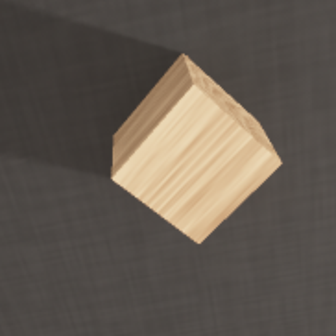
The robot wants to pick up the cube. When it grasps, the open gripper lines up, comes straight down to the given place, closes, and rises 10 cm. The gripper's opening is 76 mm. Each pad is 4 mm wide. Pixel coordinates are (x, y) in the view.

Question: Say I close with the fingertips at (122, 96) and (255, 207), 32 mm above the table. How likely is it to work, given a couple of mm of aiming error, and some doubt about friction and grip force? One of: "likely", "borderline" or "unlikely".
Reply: likely
